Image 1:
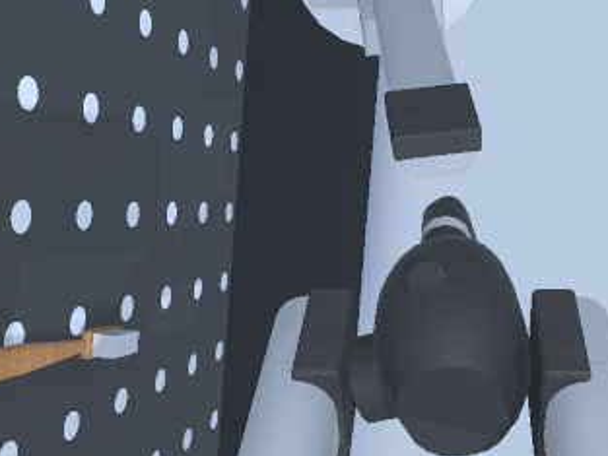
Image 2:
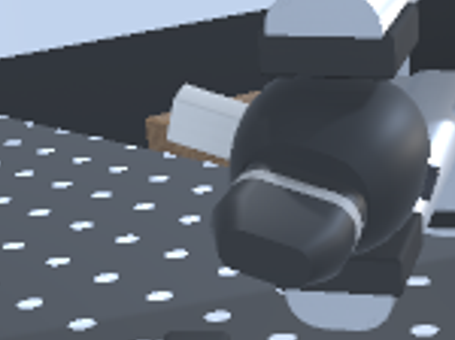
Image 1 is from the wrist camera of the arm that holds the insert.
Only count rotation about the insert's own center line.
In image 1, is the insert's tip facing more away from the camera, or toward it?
Away
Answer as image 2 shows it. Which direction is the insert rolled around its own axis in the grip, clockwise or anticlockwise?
Clockwise
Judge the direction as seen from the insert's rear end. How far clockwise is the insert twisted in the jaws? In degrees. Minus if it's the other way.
-16
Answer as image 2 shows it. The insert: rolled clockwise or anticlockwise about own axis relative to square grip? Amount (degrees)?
Clockwise, 16°
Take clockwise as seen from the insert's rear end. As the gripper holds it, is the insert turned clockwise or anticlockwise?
Anticlockwise
